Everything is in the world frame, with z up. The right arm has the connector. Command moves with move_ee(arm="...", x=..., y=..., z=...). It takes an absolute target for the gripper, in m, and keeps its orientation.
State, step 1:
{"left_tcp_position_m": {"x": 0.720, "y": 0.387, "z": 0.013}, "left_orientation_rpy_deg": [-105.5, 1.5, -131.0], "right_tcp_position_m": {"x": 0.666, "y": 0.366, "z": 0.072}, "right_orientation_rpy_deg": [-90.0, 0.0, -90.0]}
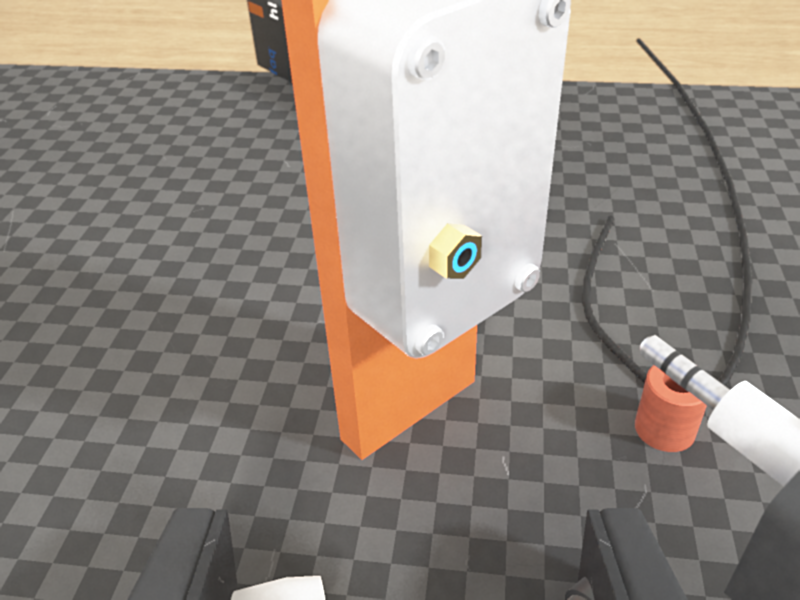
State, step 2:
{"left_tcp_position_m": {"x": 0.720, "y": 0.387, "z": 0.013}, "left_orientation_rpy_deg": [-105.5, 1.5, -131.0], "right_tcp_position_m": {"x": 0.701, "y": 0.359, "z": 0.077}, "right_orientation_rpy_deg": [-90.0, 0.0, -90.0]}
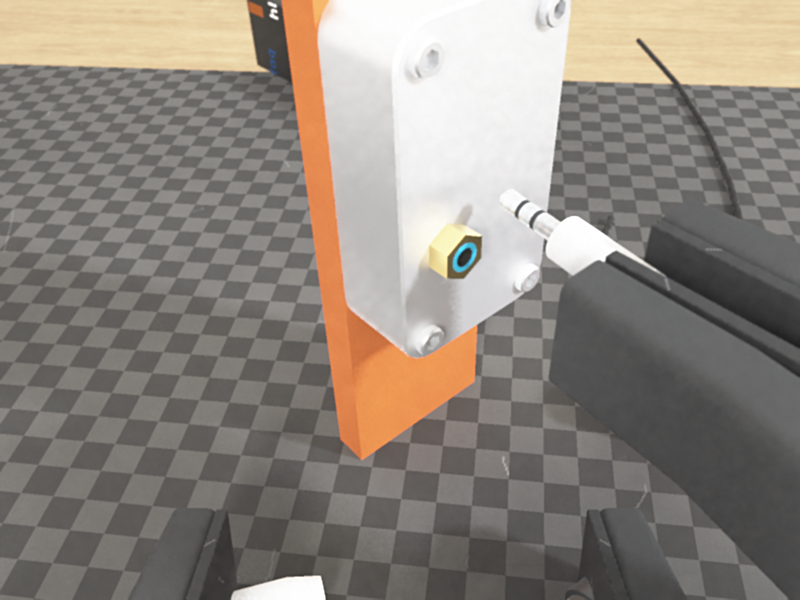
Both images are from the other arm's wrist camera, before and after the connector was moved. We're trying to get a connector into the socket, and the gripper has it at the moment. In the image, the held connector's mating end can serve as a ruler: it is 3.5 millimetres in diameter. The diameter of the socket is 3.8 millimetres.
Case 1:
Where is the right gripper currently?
{"x": 0.701, "y": 0.359, "z": 0.077}

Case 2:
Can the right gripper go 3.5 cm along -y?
move_ee(arm="right", x=0.701, y=0.324, z=0.077)
